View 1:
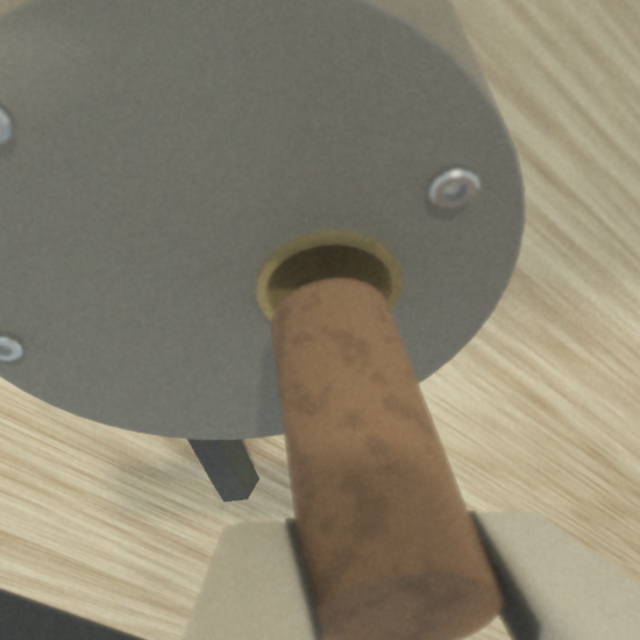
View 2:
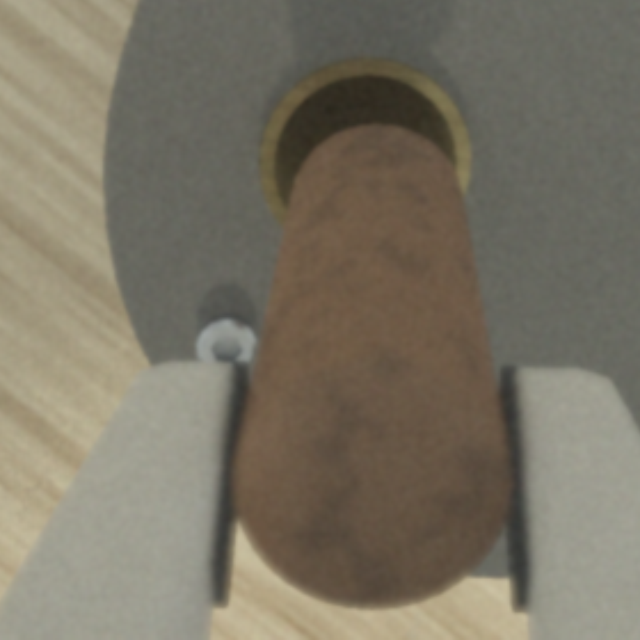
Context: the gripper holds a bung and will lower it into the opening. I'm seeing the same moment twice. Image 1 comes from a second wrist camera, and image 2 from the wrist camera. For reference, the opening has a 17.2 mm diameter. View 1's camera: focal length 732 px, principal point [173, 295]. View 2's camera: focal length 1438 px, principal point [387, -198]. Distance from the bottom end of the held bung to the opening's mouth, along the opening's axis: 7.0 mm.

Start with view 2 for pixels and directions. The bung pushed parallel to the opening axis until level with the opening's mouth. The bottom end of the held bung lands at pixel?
[371, 175]
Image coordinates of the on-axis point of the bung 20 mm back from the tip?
[375, 327]
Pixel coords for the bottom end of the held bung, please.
[377, 206]
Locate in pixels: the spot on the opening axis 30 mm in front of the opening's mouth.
[396, 318]
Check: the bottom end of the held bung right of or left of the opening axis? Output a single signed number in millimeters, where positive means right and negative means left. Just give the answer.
0.3
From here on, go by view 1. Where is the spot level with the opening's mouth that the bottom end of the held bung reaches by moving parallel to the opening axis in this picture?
[325, 284]
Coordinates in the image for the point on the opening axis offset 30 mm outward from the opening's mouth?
[350, 485]
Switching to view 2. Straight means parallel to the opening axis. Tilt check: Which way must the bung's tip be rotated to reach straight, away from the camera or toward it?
The tip must be rotated 2° away from the camera.
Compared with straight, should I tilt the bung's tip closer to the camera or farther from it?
Farther from the camera.
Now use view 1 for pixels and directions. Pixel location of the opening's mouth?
[328, 290]
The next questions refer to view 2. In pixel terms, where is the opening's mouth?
[365, 163]
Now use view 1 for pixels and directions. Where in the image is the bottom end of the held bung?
[329, 322]
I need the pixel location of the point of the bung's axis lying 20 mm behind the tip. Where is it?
[361, 450]
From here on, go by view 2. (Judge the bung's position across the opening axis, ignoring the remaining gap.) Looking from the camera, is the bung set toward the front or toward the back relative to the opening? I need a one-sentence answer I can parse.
It is set toward the back.
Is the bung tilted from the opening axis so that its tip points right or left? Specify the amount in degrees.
6° right
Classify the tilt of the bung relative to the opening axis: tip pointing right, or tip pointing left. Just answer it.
Right
